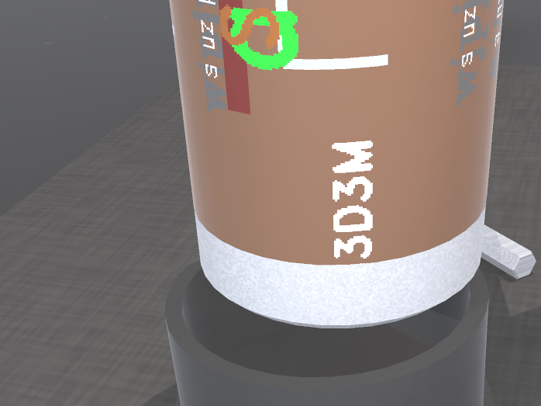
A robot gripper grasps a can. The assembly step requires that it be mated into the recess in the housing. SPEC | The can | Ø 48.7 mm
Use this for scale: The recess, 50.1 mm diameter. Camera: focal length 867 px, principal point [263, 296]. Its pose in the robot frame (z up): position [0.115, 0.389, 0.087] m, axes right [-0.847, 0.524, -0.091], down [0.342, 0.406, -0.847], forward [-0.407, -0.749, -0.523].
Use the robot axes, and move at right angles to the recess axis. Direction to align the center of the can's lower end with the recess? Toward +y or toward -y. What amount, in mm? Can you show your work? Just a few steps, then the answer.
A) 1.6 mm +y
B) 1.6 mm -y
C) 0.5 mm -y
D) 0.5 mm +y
Move to the right ≈ -3.0 mm, along [-0.83, 0.56, 0.00]
Move further from the camera ≈ -3.9 mm, along [-0.56, -0.83, 0.00]
y: -3.0 × 0.56 + -3.9 × -0.83 = 1.6 mm
Final answer: A

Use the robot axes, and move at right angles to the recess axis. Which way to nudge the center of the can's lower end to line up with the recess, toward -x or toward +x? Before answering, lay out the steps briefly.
Move to the right ≈ -3.0 mm, along [-0.83, 0.56, 0.00]
Move further from the camera ≈ -3.9 mm, along [-0.56, -0.83, 0.00]
x: -3.0 × -0.83 + -3.9 × -0.56 = 4.7 mm
Final answer: +x

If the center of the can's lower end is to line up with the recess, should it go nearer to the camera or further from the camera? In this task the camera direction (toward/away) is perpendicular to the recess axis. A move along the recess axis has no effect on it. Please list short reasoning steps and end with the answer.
Leading end at [338, 255], recess at [323, 290]
Gap along the axis ≈ 4.6 mm
Pushed straight in, it lands at [340, 277]
Its miss has a component of 11.4 px further from the camera
Scale that way ≈ 2.92 px/mm
Offset = 11.4 / 2.92 = 3.9 mm
Final answer: Nearer

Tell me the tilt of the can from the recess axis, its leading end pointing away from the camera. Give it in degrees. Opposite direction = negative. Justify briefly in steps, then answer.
If it were straight, the can would be seen about 61° from end-on
It's seen about 60° from end-on
Its rear end leans 61 - 60 = 1° nearer to the camera, so its leading end points further from the camera
Final answer: 1

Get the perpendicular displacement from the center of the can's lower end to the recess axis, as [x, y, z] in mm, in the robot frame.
[4.7, 1.6, 0.0]

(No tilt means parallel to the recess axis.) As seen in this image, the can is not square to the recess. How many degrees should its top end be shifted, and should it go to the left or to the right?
2 degrees, to the left

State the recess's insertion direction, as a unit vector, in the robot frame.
[0.00, 0.00, -1.00]

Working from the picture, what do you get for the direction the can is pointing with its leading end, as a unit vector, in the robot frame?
[0.01, -0.03, -1.00]

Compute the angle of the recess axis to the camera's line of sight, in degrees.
59°

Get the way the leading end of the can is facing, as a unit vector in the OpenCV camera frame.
[0.06, 0.84, 0.54]

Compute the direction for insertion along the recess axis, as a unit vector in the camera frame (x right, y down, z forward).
[0.09, 0.85, 0.52]

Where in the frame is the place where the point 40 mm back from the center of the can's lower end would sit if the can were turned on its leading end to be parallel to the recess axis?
[327, 25]
